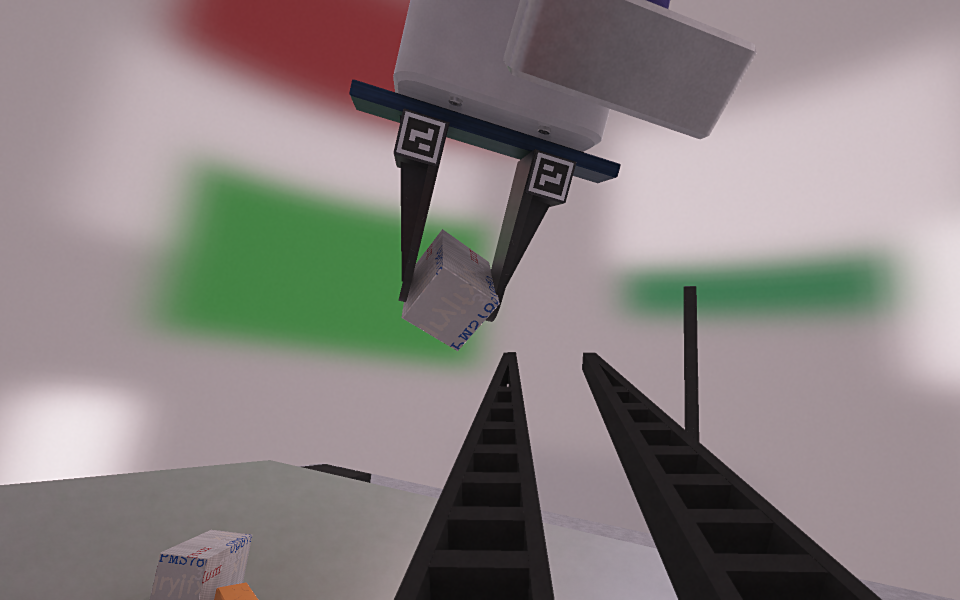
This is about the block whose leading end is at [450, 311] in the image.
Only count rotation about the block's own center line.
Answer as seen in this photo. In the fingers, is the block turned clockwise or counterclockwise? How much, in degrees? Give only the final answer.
clockwise, 22°
